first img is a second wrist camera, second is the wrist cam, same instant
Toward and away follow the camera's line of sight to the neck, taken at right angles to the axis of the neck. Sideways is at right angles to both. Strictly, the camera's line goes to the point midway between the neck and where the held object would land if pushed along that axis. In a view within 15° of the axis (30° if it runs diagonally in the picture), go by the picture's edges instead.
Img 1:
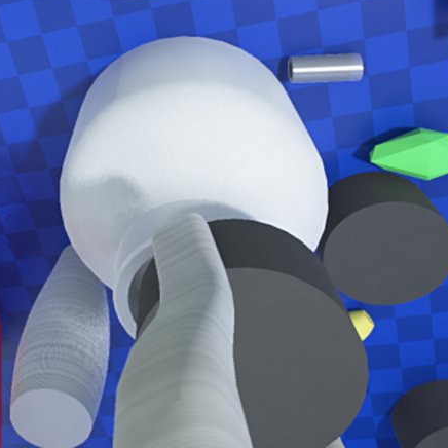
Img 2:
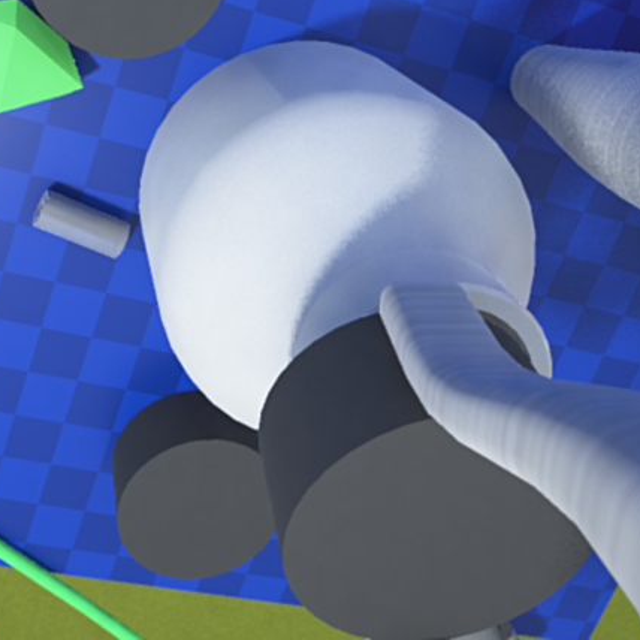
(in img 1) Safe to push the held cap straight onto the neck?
No. Swing the held cap's back end 9° away from the camera, pivoting on its leading end. Shift the held cap 9.6 mm left and 3.1 mm away from the camera. Then push it straight on.
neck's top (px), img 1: [198, 302]
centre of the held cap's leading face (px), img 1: [235, 307]
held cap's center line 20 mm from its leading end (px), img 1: [245, 360]
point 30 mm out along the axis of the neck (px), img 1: [206, 398]
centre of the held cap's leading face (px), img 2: [397, 419]
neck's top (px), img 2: [436, 398]
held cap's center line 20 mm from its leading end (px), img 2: [437, 517]
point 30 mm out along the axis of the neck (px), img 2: [520, 520]
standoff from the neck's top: 5.8 mm
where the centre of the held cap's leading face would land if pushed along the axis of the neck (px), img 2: [385, 399]
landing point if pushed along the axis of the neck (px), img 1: [232, 291]
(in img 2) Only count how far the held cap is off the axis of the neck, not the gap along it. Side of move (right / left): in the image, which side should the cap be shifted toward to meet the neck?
Right
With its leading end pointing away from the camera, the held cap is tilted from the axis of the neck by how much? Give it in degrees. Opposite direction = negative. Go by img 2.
-5
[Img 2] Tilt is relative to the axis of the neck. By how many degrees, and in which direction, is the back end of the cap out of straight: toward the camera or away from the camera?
5°, away from the camera
